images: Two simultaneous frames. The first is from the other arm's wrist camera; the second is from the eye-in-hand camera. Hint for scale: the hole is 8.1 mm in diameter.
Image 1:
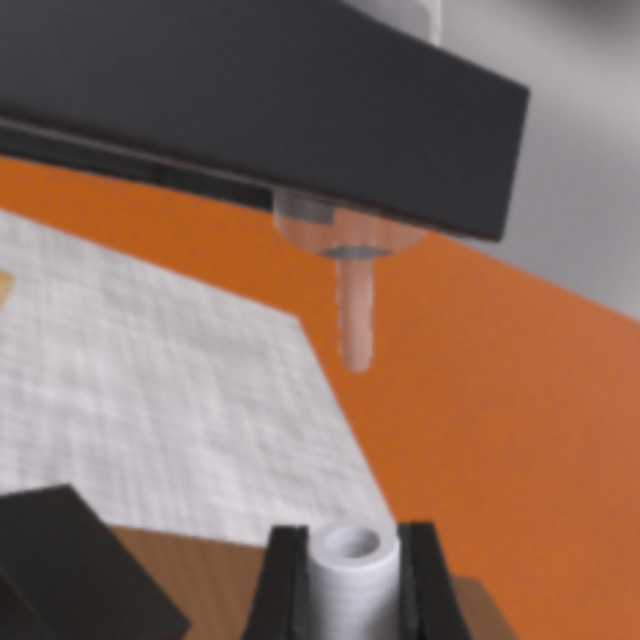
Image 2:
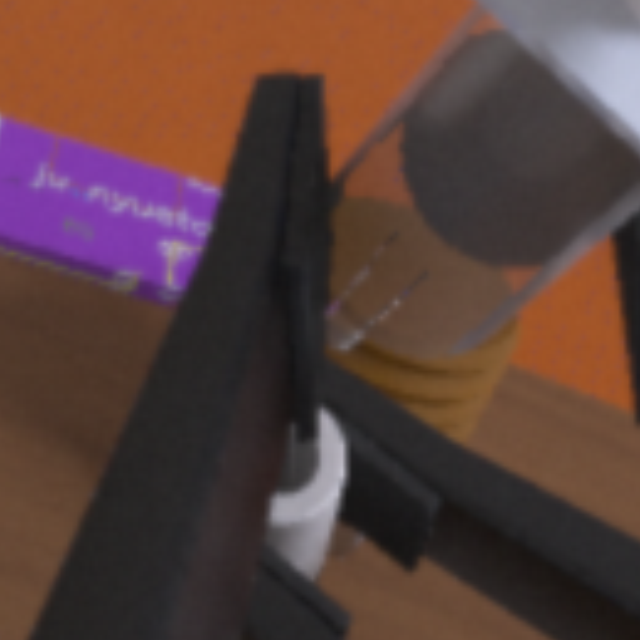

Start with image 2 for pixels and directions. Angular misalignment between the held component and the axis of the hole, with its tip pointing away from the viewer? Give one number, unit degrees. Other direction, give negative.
7
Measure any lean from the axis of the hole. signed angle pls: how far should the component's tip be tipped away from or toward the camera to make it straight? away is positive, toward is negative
-7°
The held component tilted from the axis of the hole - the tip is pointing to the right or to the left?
Left
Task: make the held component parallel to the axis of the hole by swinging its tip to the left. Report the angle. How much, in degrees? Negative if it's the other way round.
-14
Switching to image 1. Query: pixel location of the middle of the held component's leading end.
(355, 363)
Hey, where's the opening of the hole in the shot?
(353, 541)
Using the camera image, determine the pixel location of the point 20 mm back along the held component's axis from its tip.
(354, 238)
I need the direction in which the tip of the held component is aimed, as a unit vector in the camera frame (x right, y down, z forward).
[0.00, 0.82, 0.57]
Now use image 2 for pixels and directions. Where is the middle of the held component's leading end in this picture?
(338, 329)
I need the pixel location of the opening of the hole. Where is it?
(282, 457)
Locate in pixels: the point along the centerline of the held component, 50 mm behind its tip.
(537, 124)
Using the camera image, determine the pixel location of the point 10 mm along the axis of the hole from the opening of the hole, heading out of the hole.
(290, 413)
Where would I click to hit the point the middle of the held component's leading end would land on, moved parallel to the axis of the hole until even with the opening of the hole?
(309, 468)
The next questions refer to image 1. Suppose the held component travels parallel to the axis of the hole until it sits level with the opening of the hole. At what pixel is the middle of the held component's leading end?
(359, 553)
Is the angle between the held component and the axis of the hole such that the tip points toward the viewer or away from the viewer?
Away
